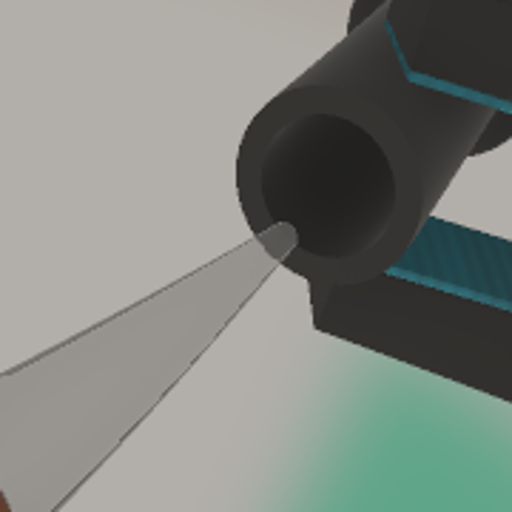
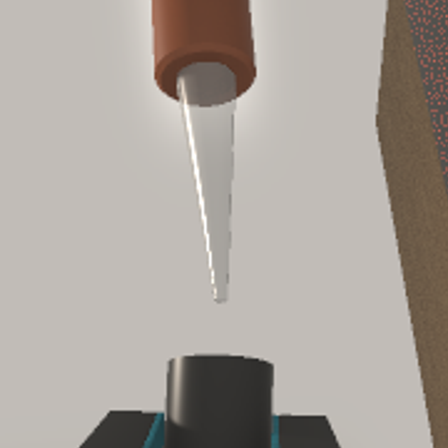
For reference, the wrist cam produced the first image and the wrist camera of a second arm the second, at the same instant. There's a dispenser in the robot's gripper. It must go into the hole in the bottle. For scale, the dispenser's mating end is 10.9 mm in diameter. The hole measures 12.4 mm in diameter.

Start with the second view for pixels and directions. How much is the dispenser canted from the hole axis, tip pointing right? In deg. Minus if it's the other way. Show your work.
Tip at (221, 300)
50 mm back along its center line: (204, 51)
If it were straight, that would be at (231, 31)
The difference has a component of 27.1 px left
At about 5.48 px/mm, that's 27.1 / 5.48 = 4.9 mm
Its rear end leans asin(4.9 / 50) = 6° that way, so its tip points right
Answer: 6
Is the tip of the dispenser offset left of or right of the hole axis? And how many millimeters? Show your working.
Tip at (221, 300), hole at (220, 364)
Gap along the axis ≈ 10.8 mm
Pushed straight in, it lands at (218, 364)
Its miss has a component of 2.1 px left
Scale that way ≈ 6.11 px/mm
Offset = 2.1 / 6.11 = 0.3 mm
Answer: left, 0.3 mm
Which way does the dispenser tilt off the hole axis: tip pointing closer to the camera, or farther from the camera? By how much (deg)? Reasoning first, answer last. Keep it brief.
Tip at (221, 300)
50 mm back along its center line: (204, 51)
If it were straight, that would be at (231, 31)
The difference has a component of 18.3 px farther from the camera
At about 2.97 px/mm, that's 18.3 / 2.97 = 6.2 mm
Its rear end leans asin(6.2 / 50) = 7° that way, so its tip points closer to the camera
Answer: closer, 7°
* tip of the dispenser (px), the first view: (285, 235)
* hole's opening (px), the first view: (327, 187)
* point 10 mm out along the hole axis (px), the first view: (290, 227)
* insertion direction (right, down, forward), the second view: [-0.02, 0.97, -0.23]
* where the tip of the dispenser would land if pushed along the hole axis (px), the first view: (326, 190)
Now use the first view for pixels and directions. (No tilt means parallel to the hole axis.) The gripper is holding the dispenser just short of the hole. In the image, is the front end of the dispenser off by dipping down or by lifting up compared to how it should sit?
up
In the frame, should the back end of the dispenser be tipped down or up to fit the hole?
up
